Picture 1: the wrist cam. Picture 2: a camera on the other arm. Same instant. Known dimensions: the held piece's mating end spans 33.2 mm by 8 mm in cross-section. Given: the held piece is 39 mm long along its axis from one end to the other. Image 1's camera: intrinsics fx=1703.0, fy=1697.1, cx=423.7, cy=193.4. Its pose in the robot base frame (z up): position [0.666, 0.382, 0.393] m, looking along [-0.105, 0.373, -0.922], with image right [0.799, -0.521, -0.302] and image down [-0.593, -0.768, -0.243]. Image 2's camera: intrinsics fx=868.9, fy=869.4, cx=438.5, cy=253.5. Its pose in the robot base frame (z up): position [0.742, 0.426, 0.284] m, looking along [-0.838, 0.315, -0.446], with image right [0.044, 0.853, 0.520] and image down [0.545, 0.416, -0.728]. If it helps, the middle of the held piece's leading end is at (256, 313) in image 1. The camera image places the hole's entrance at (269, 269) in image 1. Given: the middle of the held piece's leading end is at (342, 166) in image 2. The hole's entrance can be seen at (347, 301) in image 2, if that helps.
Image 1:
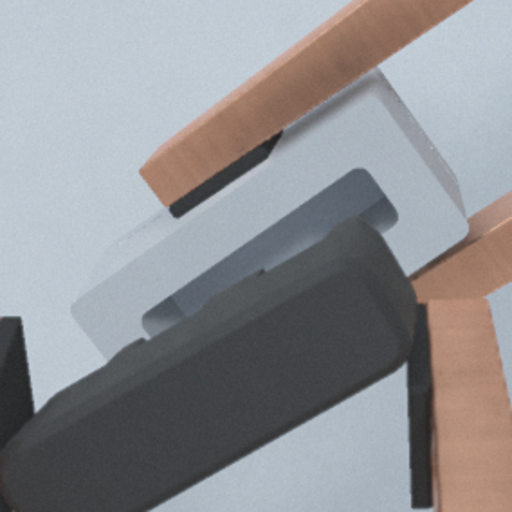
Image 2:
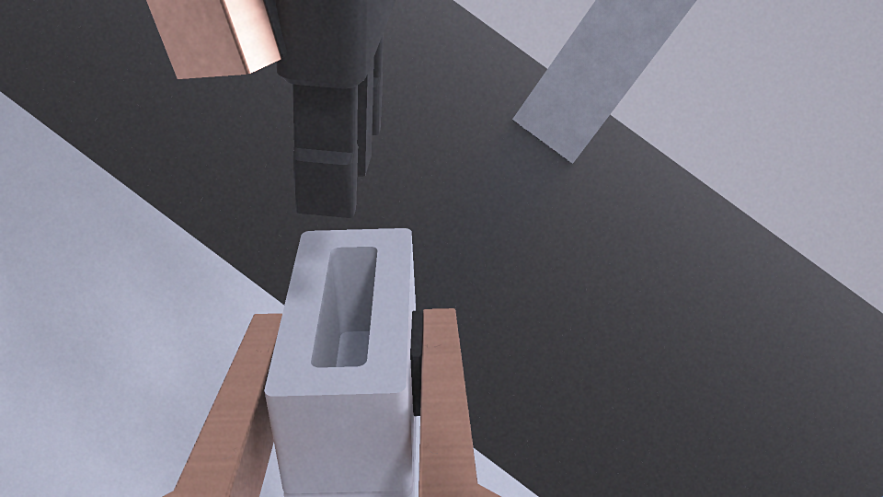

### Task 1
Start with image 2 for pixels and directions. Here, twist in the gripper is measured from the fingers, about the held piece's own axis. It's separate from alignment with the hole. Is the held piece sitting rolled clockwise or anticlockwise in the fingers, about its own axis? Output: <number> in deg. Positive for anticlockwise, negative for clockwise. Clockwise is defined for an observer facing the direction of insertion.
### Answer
29
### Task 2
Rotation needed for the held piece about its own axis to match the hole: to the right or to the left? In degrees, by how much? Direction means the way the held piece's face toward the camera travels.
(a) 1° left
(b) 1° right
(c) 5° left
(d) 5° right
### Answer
d
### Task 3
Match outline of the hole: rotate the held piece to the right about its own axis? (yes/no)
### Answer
Yes
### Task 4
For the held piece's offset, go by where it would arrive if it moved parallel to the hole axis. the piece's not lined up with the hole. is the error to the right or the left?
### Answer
to the right
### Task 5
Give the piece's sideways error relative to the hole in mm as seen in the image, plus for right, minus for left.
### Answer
+1.4 mm
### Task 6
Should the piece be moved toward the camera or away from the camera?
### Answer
away from the camera
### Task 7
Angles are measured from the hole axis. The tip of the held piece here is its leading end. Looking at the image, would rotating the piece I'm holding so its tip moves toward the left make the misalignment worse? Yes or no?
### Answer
Yes
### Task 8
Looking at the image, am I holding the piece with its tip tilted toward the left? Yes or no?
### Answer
Yes
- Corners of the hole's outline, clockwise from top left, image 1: (135, 318), (362, 162), (403, 219), (178, 373)
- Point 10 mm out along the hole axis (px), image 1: (264, 291)
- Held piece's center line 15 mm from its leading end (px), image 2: (342, 71)
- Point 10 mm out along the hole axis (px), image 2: (341, 251)
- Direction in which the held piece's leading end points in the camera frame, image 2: [-0.06, 0.84, 0.54]
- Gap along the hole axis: 26.1 mm
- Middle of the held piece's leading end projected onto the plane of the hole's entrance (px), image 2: (356, 305)
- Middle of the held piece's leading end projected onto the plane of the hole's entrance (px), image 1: (270, 252)
